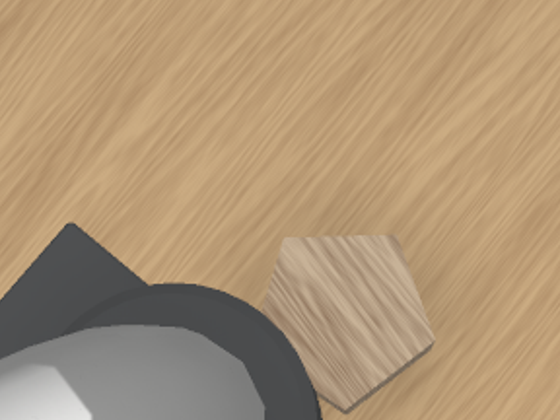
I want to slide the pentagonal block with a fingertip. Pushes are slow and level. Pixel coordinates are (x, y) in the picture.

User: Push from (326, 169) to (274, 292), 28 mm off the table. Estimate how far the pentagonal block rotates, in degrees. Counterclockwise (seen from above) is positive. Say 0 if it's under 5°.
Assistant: 40
